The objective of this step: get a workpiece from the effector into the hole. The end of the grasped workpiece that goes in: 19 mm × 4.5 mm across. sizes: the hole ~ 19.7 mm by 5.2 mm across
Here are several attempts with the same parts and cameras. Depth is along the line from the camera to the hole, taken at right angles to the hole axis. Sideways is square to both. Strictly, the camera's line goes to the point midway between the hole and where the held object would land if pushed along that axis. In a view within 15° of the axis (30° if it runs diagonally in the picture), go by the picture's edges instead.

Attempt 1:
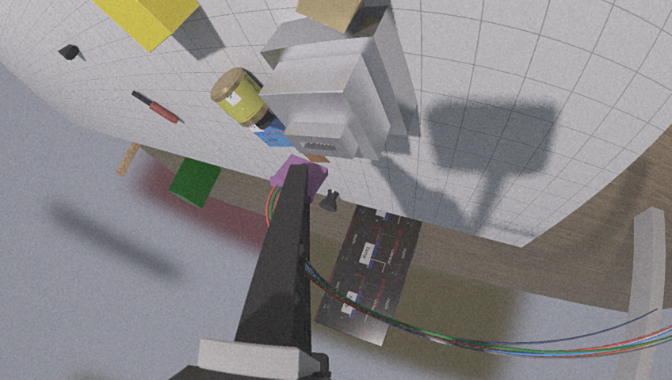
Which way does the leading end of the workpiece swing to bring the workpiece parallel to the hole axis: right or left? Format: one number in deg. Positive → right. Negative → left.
-11
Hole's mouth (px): (317, 146)
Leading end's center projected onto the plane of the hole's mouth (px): (317, 146)
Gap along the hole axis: 9.4 mm

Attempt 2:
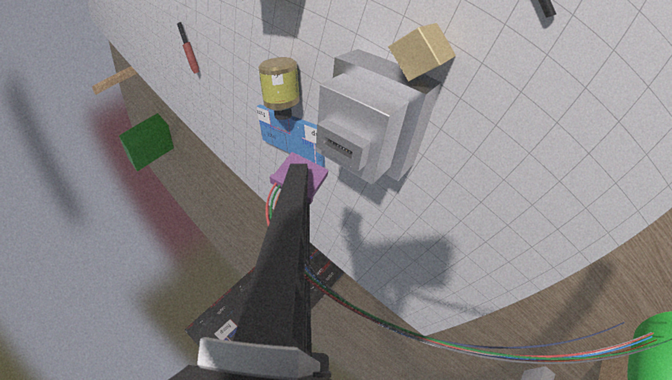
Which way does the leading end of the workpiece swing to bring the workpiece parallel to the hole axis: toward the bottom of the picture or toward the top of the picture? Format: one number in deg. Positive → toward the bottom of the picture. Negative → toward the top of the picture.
14
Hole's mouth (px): (337, 147)
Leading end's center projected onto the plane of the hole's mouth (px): (349, 134)
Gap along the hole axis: 30.9 mm

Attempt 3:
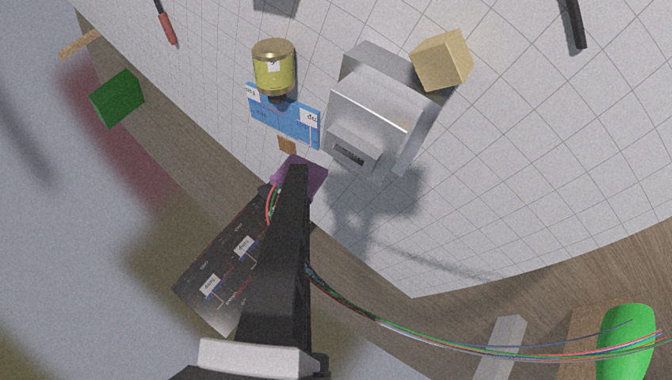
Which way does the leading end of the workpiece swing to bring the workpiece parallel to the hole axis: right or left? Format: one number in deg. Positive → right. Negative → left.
6
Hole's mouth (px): (348, 154)
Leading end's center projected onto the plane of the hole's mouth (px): (343, 129)
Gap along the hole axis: 27.8 mm

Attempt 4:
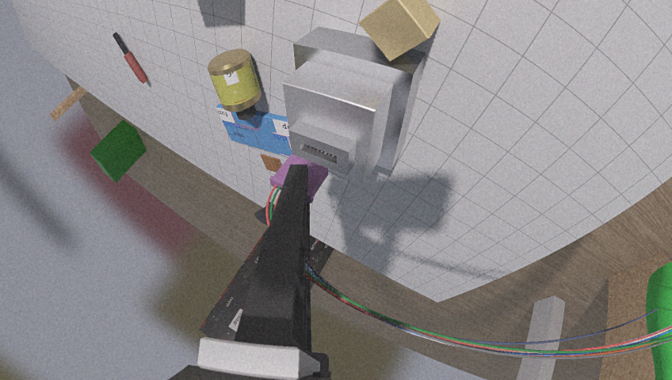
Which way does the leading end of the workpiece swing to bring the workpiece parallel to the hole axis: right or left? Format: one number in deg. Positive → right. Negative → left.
0
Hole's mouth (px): (318, 152)
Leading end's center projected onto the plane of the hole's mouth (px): (318, 152)
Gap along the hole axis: 7.5 mm

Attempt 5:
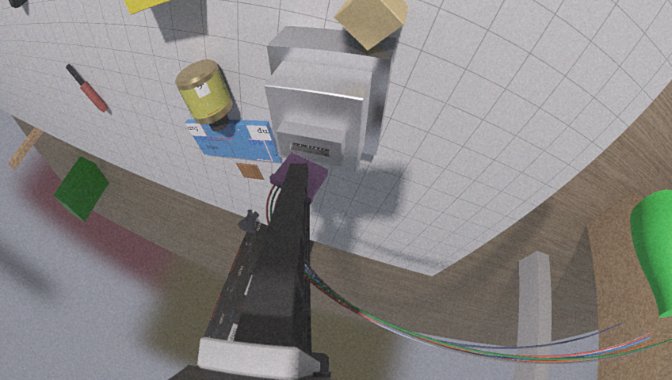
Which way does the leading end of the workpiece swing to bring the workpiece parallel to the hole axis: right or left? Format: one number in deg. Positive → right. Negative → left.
-12
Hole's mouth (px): (309, 149)
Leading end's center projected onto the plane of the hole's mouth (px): (315, 150)
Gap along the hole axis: 8.2 mm

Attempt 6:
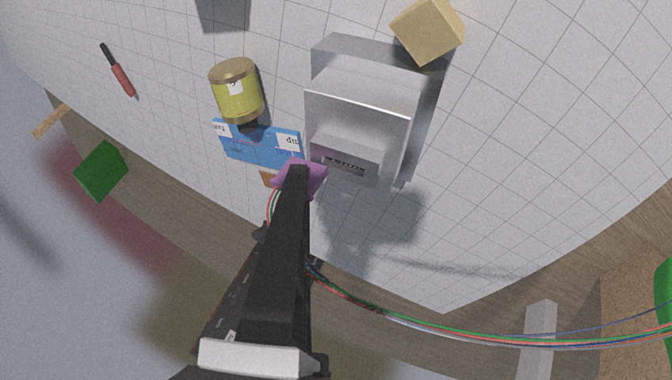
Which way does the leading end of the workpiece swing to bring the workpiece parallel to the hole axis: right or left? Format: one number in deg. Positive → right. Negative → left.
-2
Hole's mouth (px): (342, 166)
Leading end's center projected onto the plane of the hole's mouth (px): (310, 162)
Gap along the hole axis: 0.9 mm

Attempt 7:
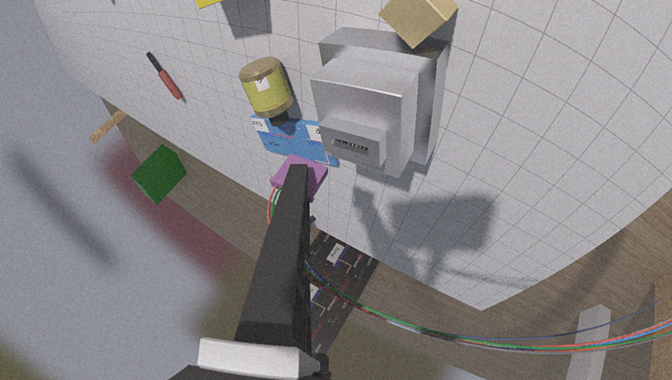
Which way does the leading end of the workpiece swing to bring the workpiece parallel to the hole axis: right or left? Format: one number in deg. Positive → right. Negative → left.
5
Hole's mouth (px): (349, 146)
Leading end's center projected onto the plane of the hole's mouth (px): (328, 140)
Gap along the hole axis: 16.4 mm

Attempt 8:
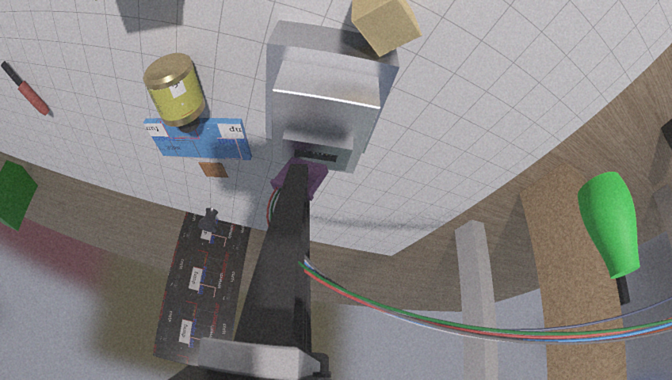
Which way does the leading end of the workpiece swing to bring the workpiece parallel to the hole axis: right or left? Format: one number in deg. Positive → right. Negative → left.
-24
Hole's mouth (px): (315, 155)
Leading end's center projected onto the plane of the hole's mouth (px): (310, 157)
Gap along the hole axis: 3.9 mm
